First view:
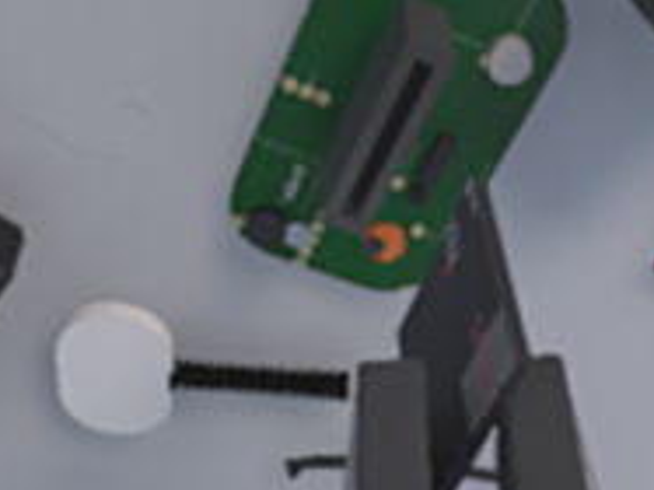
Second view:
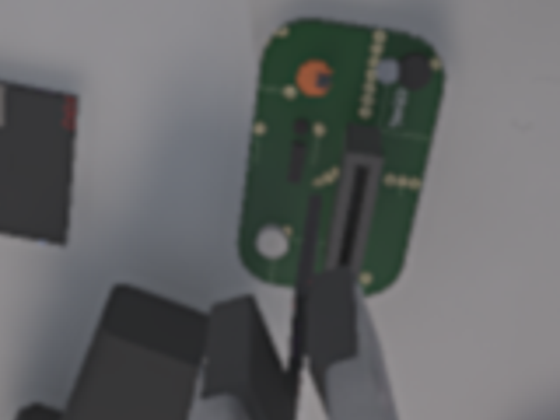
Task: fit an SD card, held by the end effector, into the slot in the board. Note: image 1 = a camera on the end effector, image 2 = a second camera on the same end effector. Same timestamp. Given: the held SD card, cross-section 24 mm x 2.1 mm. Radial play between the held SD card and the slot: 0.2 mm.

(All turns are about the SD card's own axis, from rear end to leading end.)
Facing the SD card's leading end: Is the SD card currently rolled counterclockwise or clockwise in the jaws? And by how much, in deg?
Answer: Counterclockwise, 23.2°
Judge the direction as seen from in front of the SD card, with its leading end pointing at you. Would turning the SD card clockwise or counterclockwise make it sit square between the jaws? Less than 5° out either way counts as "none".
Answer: Clockwise
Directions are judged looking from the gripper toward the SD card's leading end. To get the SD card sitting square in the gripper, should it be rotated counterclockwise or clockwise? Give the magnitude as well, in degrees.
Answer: Counterclockwise, 23.2°
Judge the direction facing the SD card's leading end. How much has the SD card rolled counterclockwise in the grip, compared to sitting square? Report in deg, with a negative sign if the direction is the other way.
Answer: 23.2
